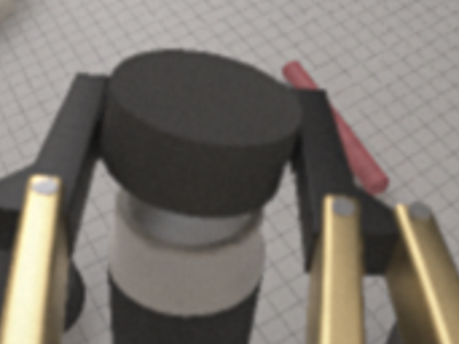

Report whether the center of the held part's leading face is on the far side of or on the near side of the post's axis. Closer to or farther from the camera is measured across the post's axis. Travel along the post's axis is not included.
Near side
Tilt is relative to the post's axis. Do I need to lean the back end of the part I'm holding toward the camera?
Yes.
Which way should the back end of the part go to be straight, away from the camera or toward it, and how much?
Toward the camera, 5.2 degrees.
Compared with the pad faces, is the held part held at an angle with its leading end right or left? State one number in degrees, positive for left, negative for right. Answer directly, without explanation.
7.4
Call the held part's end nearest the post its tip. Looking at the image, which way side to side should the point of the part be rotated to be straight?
Right
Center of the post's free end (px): [189, 199]
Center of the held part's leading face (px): [191, 161]
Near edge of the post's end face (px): [186, 252]
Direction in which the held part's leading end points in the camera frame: [-0.17, 0.87, 0.47]
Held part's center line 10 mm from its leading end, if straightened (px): [193, 125]
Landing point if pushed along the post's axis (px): [188, 206]
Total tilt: 9.1°
